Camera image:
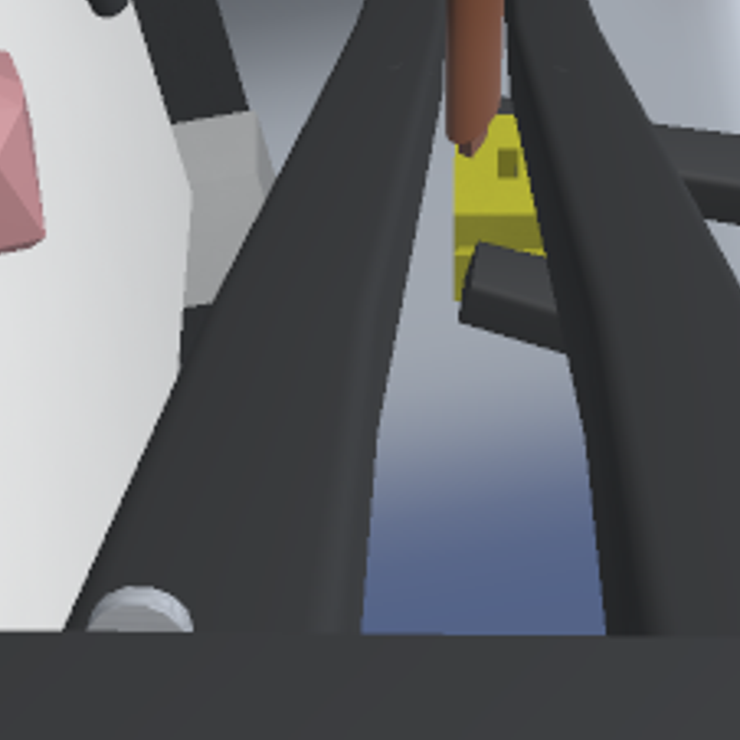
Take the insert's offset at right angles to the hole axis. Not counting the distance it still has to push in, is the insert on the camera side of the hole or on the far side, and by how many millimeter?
On the far side, 1.4 mm.

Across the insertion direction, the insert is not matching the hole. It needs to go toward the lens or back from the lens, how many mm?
Toward the lens, 1.4 mm.

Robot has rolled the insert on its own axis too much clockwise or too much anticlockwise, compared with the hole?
clockwise

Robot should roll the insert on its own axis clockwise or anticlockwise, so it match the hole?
anticlockwise

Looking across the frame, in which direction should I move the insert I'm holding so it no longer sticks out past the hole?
To the right.

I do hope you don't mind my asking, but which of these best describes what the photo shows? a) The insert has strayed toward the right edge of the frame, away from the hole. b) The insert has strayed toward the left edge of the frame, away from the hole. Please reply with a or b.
b

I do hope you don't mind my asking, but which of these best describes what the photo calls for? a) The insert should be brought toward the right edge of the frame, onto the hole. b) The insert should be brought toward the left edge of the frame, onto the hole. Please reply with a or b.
a
